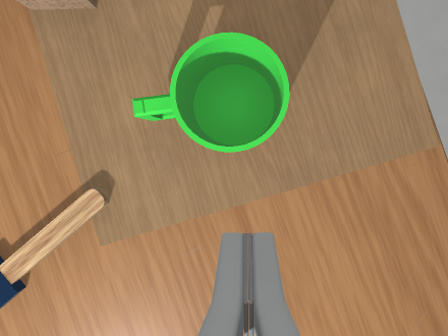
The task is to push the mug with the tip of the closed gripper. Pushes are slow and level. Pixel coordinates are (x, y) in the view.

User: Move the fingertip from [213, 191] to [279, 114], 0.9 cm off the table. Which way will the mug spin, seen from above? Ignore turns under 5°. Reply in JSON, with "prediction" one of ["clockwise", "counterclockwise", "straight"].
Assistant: {"prediction": "counterclockwise"}
